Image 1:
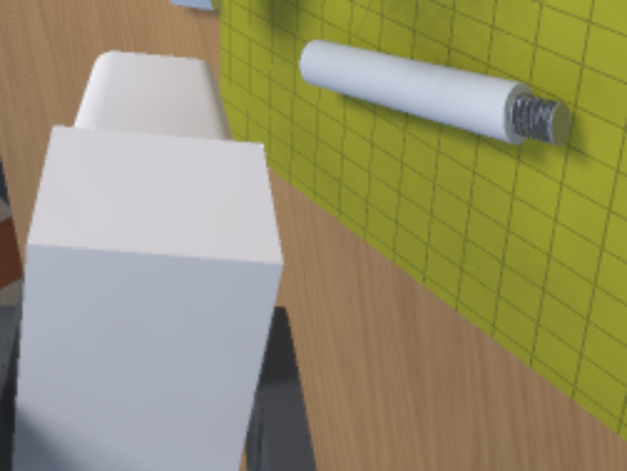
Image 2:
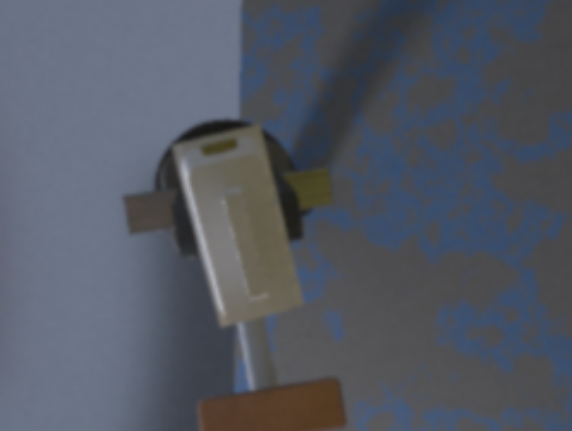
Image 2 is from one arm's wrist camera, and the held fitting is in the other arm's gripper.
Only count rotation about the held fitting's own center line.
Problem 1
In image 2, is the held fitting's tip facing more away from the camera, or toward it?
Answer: Toward
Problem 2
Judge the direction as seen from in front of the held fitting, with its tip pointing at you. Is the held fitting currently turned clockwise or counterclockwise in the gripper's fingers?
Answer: Counterclockwise
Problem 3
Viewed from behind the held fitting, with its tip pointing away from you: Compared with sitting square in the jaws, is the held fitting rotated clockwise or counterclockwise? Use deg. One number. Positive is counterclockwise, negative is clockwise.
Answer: -5.9
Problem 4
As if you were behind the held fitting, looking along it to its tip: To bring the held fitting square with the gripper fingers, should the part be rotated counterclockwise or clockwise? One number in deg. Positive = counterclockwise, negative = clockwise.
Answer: +5.9
